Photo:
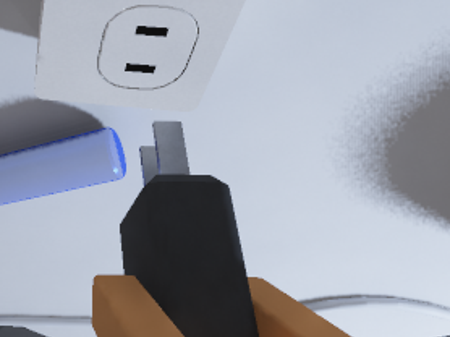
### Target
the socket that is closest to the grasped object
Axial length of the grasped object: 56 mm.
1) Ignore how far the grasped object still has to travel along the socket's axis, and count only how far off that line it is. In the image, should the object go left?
Yes
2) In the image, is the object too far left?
No
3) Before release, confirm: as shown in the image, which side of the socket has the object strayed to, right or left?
Right
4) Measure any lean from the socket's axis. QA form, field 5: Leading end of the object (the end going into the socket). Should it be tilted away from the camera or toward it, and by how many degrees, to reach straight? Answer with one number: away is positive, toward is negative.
12°
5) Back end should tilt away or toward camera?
toward
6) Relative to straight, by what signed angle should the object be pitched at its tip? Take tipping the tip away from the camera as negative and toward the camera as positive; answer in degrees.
-12°
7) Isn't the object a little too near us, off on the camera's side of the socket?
No
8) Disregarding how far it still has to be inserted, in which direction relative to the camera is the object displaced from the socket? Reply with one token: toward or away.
away
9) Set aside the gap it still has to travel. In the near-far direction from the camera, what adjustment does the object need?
Move it nearer the camera.
